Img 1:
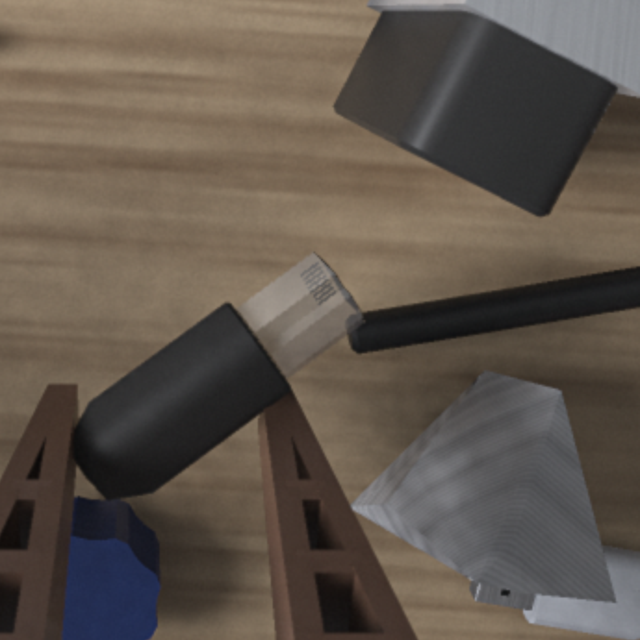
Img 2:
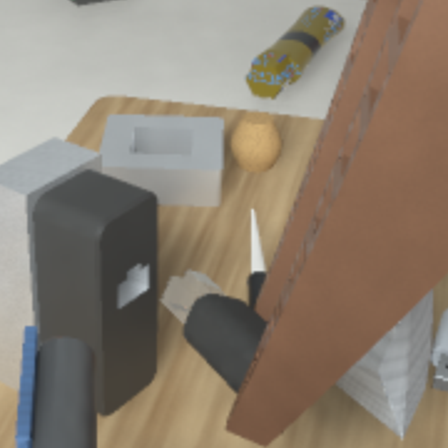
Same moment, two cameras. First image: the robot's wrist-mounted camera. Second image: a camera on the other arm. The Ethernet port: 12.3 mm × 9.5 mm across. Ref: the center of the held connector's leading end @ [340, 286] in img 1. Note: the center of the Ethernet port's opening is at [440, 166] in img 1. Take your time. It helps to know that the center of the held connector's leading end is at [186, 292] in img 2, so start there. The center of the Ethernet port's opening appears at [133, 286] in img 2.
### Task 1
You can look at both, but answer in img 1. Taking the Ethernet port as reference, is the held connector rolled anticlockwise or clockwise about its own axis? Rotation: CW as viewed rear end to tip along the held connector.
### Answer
clockwise
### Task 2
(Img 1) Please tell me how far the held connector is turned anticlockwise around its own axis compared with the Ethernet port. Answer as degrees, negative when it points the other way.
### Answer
-28
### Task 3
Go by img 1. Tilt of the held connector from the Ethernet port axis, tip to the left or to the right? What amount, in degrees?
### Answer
25 deg right
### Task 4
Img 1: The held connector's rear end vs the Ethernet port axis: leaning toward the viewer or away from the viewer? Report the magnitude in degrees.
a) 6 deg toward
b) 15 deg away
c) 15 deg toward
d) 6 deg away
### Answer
c
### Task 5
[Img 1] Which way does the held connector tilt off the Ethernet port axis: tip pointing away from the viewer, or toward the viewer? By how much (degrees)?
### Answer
15 deg away
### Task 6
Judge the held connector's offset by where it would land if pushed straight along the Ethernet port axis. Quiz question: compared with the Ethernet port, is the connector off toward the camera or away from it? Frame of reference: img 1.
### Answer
Toward it
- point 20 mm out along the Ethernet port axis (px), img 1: [382, 274]
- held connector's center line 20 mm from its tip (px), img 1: [234, 364]
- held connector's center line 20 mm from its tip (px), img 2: [225, 330]
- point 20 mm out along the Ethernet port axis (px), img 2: [196, 314]
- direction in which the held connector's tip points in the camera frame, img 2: [-0.37, -0.37, 0.85]
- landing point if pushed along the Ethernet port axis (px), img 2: [111, 260]
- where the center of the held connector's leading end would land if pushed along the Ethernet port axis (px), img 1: [411, 152]
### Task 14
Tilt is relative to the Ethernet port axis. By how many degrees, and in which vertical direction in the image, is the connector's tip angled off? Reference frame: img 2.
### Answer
13° up
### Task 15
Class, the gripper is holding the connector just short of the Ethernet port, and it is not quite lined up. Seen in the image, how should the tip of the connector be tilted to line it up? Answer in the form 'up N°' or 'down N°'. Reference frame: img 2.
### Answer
down 13°
